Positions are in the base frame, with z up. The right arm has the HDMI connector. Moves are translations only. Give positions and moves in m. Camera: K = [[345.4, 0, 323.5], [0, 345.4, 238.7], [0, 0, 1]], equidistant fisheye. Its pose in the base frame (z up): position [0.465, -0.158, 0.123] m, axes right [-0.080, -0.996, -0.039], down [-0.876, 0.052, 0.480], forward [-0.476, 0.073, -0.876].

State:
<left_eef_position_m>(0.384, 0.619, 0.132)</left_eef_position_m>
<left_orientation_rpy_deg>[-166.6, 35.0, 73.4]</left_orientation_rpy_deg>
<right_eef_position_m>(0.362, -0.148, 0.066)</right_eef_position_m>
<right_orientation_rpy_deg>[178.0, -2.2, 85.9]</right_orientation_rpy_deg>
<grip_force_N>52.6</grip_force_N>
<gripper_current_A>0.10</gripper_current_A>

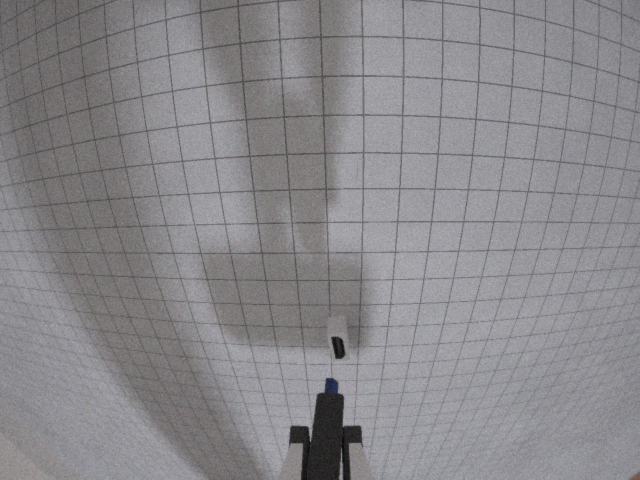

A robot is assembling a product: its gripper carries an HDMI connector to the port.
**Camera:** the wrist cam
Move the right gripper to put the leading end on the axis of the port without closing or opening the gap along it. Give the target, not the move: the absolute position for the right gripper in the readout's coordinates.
(0.359, -0.150, 0.066)
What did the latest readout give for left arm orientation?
[-166.6, 35.0, 73.4]
